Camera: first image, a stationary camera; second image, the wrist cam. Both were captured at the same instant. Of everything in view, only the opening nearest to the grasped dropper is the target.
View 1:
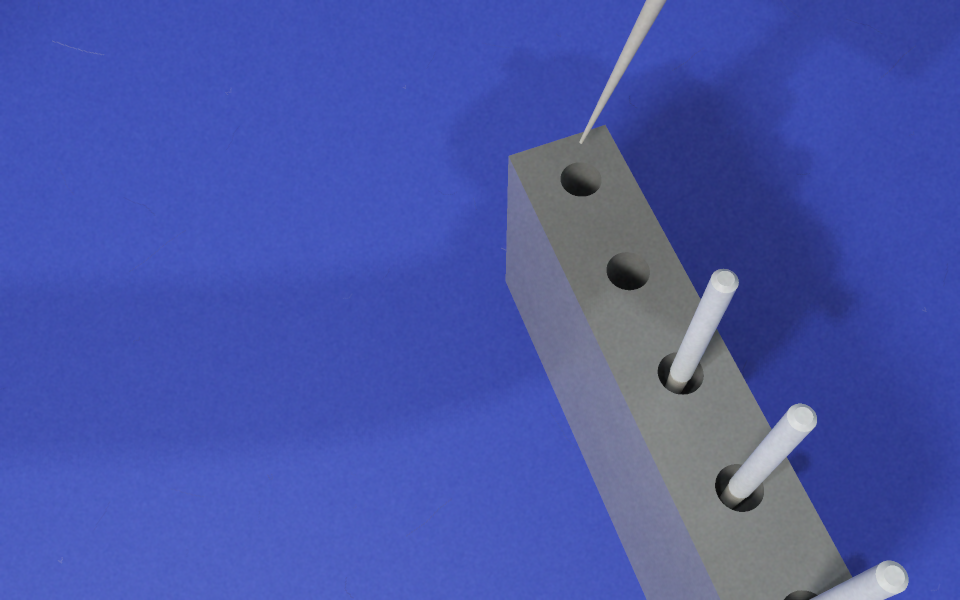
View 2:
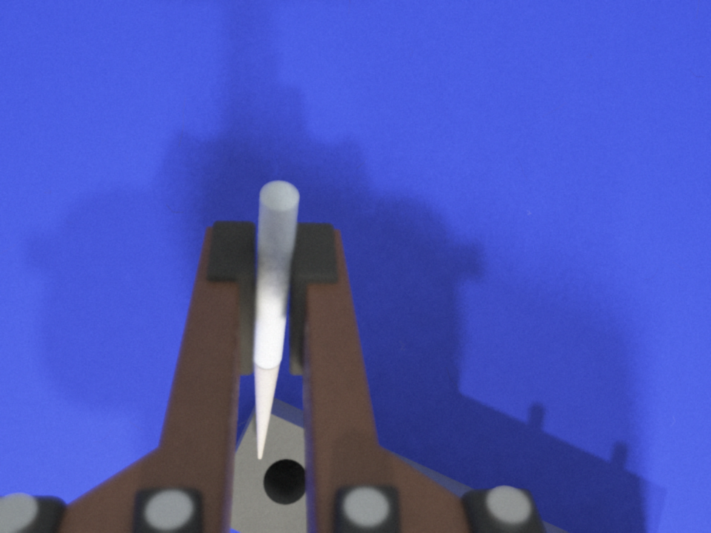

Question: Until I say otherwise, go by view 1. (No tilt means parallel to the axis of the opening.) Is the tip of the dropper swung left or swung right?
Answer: It's swung left.
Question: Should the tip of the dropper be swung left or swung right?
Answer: It should be swung right.
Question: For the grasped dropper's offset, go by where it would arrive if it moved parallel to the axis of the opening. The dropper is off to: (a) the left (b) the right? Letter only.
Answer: a
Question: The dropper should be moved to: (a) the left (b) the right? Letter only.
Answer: b
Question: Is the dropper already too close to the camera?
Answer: No
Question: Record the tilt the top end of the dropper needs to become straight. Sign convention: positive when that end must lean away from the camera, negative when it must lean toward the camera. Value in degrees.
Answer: -23°
